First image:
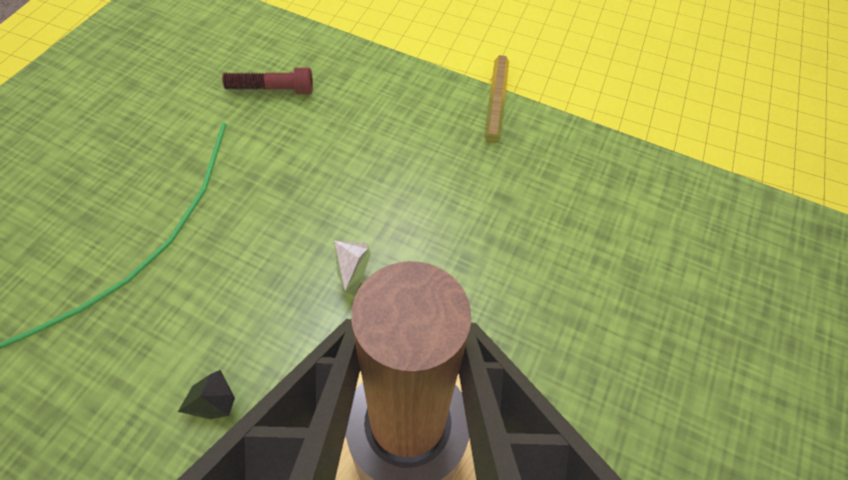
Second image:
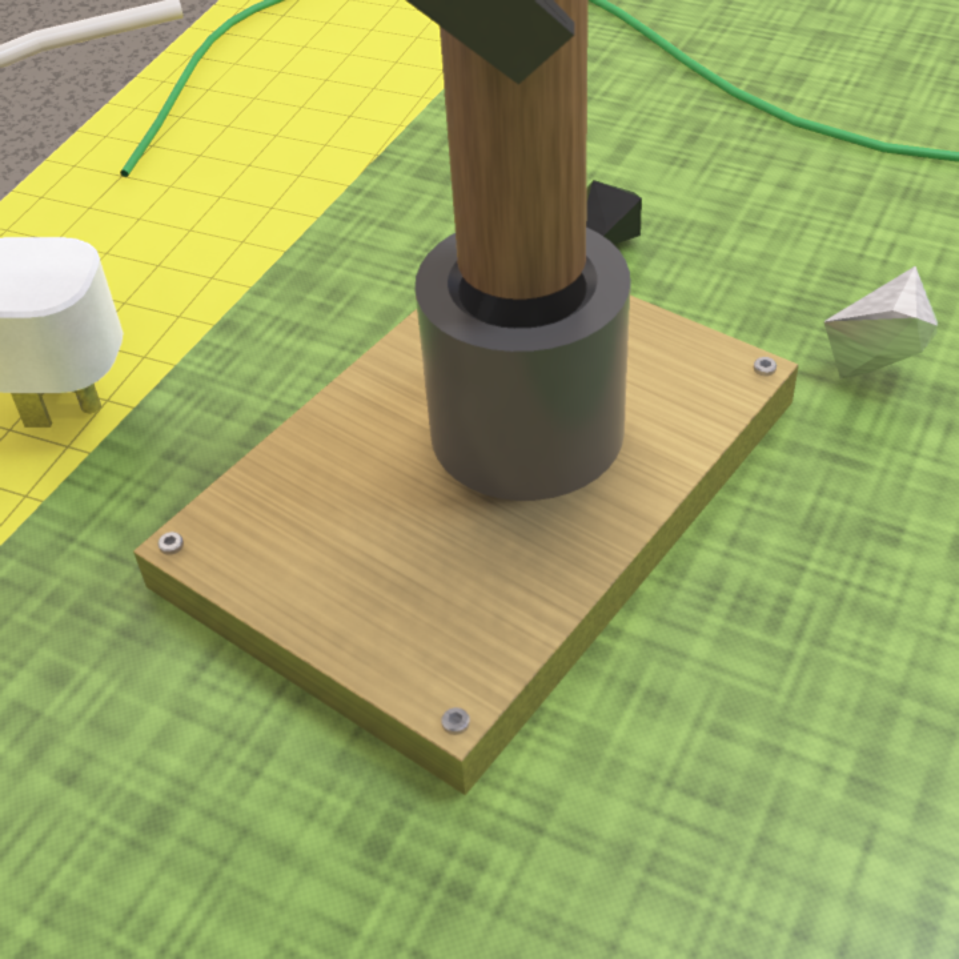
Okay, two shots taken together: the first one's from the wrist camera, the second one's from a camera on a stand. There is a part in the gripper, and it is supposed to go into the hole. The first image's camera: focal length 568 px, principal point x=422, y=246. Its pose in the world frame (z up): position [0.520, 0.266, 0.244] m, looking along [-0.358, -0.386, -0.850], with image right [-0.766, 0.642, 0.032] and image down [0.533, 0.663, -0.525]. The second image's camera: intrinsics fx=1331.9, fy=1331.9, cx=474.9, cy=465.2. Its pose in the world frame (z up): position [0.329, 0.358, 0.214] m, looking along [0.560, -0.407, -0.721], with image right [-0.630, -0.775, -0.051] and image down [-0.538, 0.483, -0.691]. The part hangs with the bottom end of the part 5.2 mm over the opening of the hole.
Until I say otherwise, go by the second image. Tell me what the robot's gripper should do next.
It's lined up and straight, so guide it straight in.

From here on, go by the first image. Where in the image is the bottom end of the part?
x=407, y=417

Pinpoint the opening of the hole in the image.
x=407, y=421

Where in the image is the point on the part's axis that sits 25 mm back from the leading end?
x=408, y=394

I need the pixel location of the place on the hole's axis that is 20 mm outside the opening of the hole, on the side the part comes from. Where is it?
x=408, y=404

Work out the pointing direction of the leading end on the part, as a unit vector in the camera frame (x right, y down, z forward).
[-0.03, 0.52, 0.85]

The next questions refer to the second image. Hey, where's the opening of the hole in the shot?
x=522, y=279

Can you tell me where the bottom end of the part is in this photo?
x=521, y=258

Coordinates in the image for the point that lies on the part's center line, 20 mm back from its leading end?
x=518, y=168

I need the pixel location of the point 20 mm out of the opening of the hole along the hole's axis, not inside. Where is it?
x=519, y=192

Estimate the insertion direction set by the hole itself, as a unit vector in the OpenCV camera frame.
[0.05, 0.69, 0.72]

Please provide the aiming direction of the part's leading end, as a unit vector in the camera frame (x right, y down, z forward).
[0.05, 0.69, 0.72]

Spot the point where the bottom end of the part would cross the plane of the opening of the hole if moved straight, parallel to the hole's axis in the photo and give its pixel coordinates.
x=522, y=279

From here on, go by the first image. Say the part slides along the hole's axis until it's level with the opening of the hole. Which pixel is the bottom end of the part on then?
x=407, y=421
